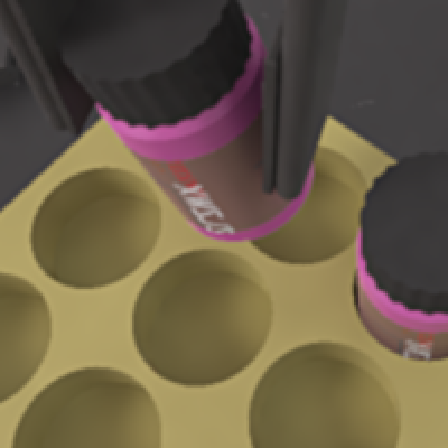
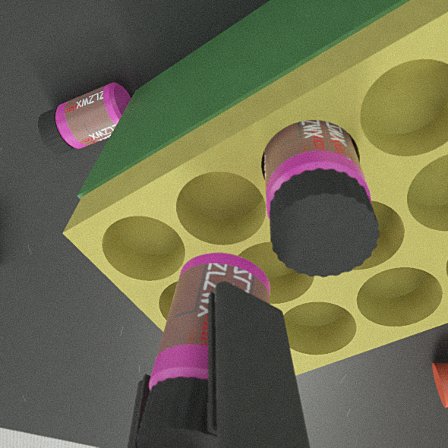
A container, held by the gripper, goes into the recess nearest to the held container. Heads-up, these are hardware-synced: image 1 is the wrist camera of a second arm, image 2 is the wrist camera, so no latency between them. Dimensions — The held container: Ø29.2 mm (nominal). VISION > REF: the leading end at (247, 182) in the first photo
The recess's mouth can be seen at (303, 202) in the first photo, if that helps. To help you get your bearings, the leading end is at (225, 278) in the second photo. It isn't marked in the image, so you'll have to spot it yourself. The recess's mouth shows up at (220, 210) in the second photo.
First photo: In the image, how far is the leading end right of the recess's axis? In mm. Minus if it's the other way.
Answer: -10.9
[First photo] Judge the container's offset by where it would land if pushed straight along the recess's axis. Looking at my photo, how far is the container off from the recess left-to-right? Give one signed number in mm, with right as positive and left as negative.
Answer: -10.9 mm
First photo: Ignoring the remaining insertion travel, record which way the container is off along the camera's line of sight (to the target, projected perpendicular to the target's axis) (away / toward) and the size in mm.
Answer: Toward, 3.4 mm
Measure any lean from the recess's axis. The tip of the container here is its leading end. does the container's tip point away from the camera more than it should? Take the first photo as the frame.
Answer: no
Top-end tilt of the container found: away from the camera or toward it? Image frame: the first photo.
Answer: The top end is tilted 5° away from the camera.
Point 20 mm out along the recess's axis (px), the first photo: (296, 161)
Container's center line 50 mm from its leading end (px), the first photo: (148, 20)
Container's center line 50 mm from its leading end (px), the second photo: (194, 441)
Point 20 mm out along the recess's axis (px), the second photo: (216, 247)
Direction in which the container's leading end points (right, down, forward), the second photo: [0.17, -0.63, 0.75]
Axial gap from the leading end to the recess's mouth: 22.2 mm
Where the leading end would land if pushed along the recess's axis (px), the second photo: (228, 235)
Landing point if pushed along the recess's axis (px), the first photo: (261, 226)
